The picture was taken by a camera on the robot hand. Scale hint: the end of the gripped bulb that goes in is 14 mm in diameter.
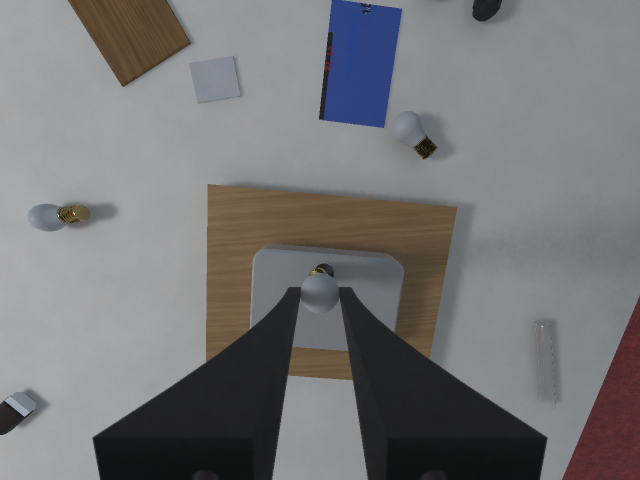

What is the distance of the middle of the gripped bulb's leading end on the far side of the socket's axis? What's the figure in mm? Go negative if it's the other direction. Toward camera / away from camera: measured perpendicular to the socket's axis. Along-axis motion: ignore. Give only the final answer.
-0.4
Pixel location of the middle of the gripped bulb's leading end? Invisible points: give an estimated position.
(318, 276)
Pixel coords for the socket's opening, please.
(324, 273)
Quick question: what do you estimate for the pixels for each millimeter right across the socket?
1.4
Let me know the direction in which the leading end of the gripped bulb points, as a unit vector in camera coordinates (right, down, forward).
[-0.03, -0.18, 0.98]
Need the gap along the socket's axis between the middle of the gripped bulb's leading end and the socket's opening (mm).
8.3 mm
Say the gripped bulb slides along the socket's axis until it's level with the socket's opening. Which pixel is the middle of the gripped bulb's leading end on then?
(318, 273)
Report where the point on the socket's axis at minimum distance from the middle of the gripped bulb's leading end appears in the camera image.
(324, 276)
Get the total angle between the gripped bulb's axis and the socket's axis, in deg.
2°
